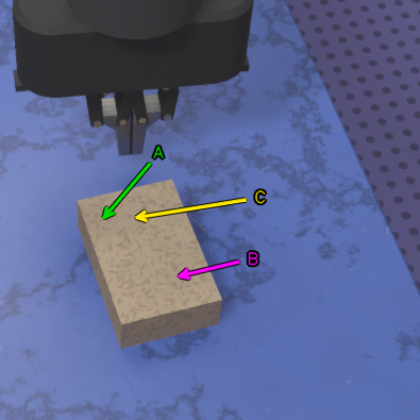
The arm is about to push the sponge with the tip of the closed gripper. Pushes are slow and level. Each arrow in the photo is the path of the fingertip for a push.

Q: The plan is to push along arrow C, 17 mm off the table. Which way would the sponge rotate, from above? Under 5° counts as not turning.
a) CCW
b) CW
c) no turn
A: a
